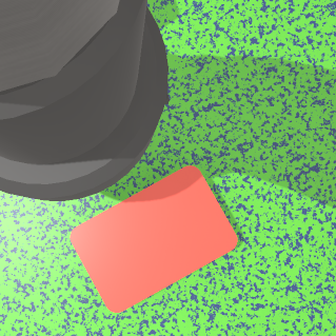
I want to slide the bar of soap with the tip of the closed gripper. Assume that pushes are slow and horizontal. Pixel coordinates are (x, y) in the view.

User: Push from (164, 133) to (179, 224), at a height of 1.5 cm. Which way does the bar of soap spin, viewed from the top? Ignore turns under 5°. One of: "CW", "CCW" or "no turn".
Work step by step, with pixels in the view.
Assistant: In the view, it goes mostly down.
The center of mass is at (152, 237).
The push's line passes right of the center of mass.
Pushing down, right of the center of mass, turns it clockwise.
Answer: CW
